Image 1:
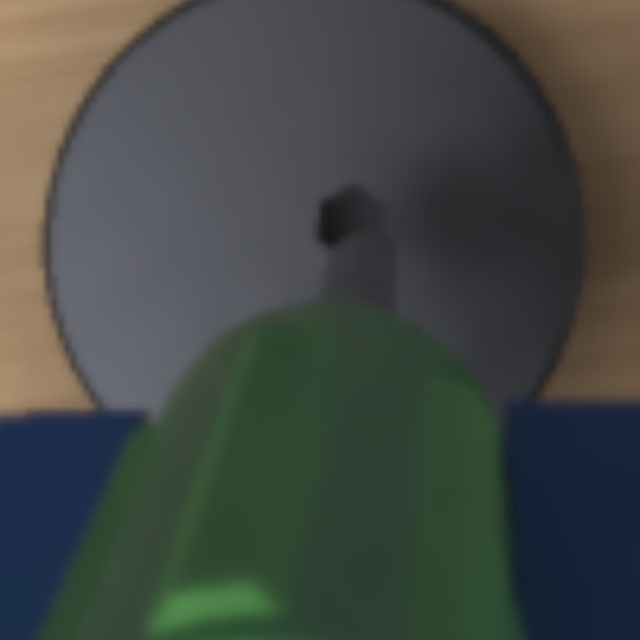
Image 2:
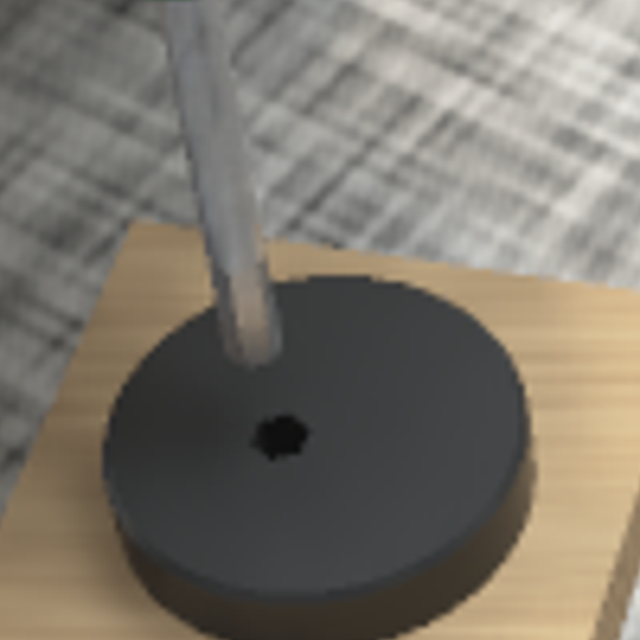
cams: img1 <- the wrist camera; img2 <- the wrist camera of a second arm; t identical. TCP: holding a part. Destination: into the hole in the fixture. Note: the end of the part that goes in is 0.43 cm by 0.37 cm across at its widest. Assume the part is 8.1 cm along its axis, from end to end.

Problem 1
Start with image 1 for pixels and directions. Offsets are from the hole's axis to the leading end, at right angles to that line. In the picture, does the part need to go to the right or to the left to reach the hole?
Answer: It needs to go to the left.
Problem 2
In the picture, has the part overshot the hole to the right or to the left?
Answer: It has overshot to the right.
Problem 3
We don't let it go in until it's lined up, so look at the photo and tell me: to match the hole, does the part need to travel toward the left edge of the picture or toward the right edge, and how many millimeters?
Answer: Toward the left edge, 1.3 mm
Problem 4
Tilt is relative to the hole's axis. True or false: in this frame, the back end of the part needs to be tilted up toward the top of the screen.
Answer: True
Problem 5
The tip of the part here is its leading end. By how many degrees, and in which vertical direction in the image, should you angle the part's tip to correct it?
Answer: 5.7° down
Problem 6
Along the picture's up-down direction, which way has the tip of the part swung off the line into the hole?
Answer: Upward
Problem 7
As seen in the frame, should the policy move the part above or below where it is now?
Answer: Above
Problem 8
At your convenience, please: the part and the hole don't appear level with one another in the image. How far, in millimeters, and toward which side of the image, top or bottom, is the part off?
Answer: Toward the bottom, 1.5 mm
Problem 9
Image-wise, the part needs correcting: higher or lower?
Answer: Higher
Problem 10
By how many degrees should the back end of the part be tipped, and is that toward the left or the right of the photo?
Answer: 1.6°, toward the left.
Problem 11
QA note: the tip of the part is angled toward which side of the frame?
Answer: Left
